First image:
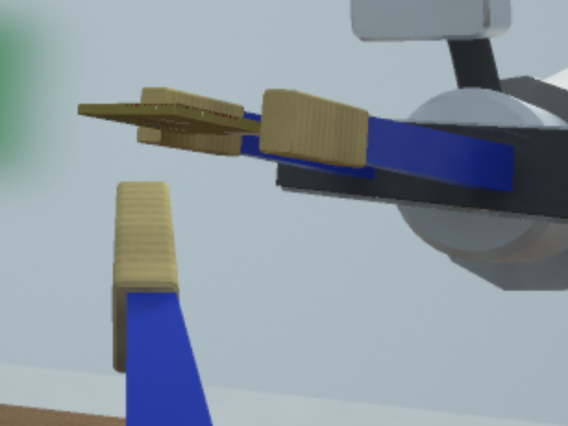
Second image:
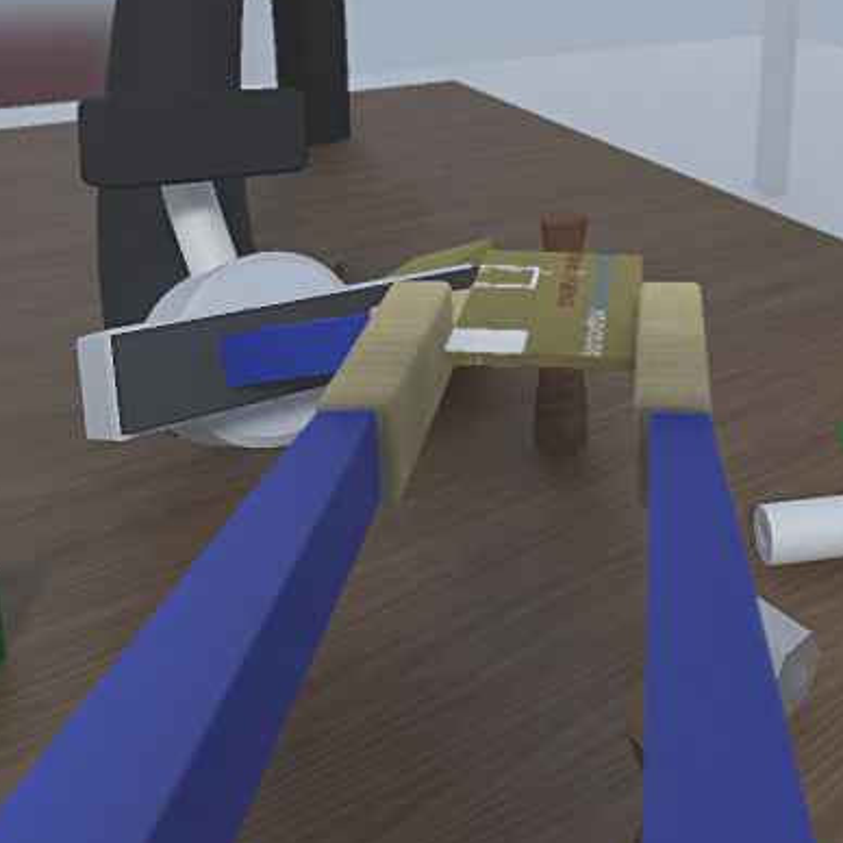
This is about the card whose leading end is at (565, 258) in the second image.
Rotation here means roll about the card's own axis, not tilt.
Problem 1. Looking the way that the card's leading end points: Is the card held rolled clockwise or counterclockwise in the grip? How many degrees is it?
2 deg clockwise
